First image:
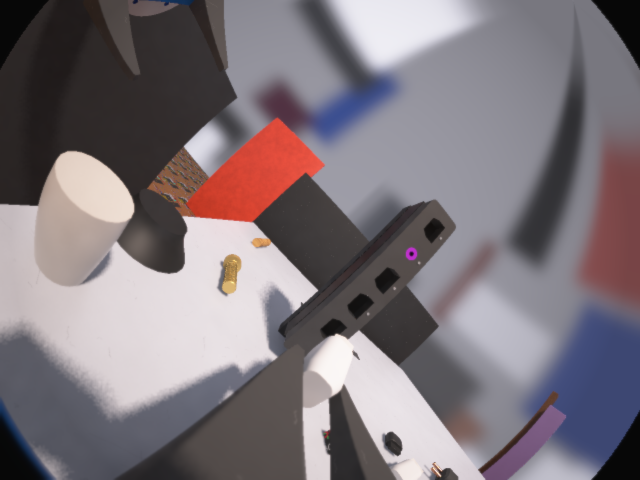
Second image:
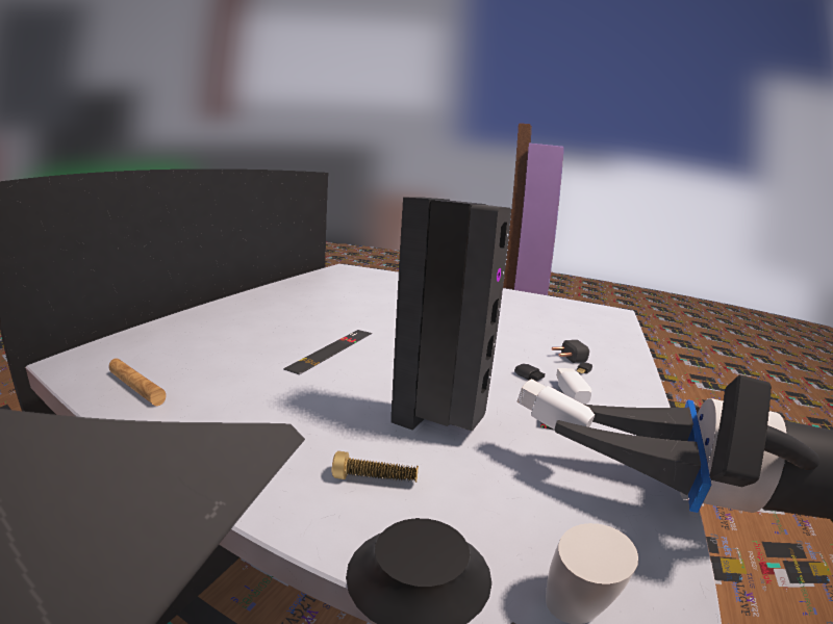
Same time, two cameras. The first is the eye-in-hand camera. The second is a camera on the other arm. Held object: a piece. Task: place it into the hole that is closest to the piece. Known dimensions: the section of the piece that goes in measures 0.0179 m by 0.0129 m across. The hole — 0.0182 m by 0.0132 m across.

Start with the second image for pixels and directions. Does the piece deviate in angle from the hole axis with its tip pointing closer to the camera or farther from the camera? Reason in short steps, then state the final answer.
If it were straight, the piece would be seen about 81° from end-on
It's seen about 70° from end-on
Its back end leans 81 - 70 = 11° closer to the camera, so its tip points farther from the camera
=> farther
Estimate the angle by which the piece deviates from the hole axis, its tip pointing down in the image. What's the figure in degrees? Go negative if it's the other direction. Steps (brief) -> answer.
Tip at [523, 392]
50 mm back along its center line: [583, 424]
If it were straight, that would be at [590, 408]
The difference has a component of 17.1 px down in the image
At about 1.46 px/mm, that's 17.1 / 1.46 = 11.7 mm
Its back end leans asin(11.7 / 50) = 14° that way, so its tip points up in the image
=> -14
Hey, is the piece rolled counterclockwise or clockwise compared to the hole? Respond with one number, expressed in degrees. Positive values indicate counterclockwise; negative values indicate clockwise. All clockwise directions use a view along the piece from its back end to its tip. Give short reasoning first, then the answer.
Across its tip, its midline runs from [520, 402] to [527, 381]
Matched to the hole, that would run from [520, 402] to [527, 381]
So it's rolled about 0°
=> 0
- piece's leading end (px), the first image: [335, 347]
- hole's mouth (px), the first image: [332, 329]
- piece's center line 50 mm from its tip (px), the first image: [311, 386]
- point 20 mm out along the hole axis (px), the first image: [334, 341]
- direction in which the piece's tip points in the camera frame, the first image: [0.26, 0.13, 0.96]
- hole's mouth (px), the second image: [485, 381]
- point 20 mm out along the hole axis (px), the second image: [510, 388]
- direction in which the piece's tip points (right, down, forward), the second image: [-0.70, -0.37, 0.61]
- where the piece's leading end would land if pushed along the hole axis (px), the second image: [485, 382]
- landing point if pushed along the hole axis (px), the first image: [332, 329]
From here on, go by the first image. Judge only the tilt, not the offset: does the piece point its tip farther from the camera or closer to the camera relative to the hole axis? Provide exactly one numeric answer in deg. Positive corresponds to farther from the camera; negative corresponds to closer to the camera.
+9
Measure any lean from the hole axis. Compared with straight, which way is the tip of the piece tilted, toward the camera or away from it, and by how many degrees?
Away from the camera, 9°
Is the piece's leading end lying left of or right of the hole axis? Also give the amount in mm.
left, 0.1 mm
